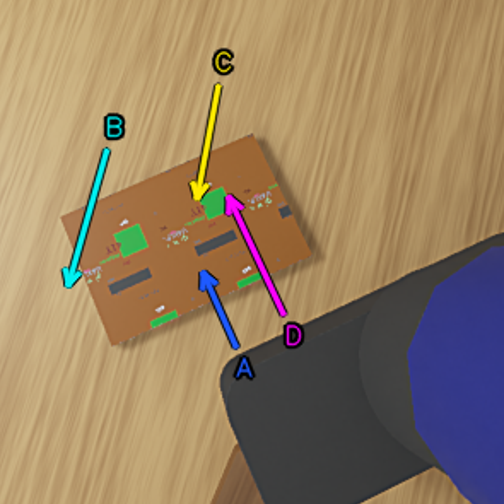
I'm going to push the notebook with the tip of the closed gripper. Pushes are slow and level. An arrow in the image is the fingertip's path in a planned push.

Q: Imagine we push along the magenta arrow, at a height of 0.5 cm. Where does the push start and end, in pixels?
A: From (283, 313) to (229, 197)

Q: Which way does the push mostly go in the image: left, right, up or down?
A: up

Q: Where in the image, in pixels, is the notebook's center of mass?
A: (185, 236)

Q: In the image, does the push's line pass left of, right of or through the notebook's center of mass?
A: Right of it

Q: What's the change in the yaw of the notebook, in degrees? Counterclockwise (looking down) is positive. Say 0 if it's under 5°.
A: 33
